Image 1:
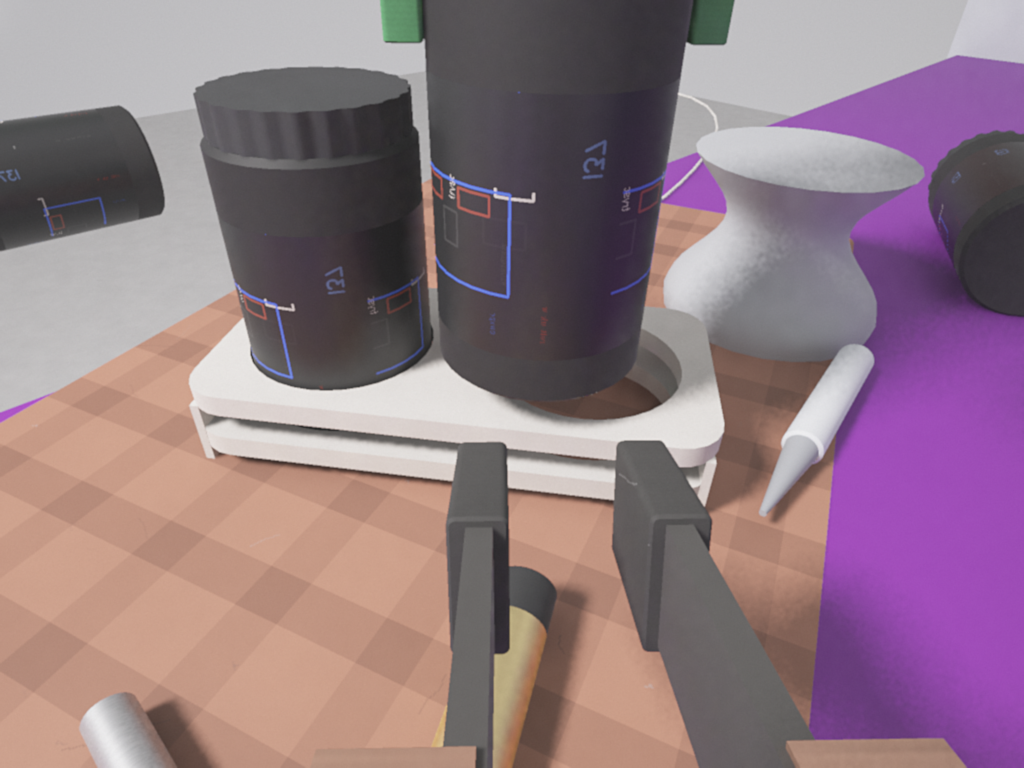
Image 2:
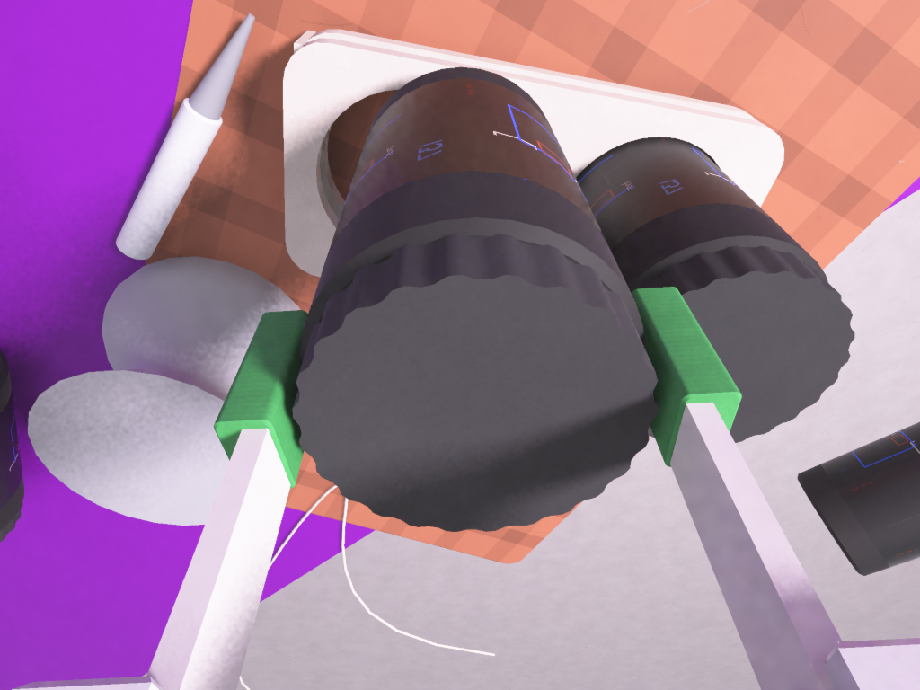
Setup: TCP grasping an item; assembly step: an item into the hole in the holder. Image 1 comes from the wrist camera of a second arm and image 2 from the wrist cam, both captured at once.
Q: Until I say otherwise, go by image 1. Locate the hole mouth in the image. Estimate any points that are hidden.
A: (587, 361)
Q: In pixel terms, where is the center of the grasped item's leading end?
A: (538, 346)
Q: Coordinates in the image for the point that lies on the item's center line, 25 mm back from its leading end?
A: (541, 277)
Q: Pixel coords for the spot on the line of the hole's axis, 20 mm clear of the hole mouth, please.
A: (592, 312)
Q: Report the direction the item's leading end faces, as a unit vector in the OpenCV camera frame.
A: [-0.02, 0.81, 0.59]
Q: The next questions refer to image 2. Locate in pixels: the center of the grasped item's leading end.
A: (460, 170)
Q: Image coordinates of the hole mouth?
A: (408, 185)
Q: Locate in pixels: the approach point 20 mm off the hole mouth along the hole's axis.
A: (405, 209)
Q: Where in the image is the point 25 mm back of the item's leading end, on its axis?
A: (462, 201)
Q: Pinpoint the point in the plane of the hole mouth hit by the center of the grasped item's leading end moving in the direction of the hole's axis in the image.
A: (459, 156)
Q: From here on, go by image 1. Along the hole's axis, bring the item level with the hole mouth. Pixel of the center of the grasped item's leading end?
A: (536, 378)
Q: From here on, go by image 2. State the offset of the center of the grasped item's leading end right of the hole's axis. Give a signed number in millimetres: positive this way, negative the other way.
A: 18.1
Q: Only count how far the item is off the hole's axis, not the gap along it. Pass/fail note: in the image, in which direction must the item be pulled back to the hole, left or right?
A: Left
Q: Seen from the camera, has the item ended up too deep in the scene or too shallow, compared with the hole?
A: Too shallow
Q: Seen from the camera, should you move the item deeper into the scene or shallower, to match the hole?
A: Deeper
